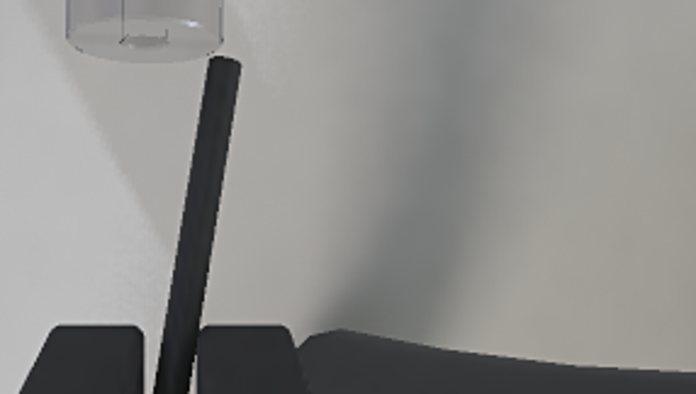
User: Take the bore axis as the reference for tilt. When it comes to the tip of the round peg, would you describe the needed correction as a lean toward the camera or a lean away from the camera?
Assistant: Toward

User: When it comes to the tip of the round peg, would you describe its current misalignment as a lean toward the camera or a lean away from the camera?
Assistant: Away

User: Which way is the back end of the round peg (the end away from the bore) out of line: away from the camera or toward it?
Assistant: Toward it

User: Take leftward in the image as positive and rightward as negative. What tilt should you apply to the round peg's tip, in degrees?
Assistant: 9°

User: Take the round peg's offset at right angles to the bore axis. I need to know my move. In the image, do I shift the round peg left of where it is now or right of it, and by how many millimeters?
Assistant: Left of it, 10 mm

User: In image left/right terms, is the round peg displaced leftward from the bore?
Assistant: No
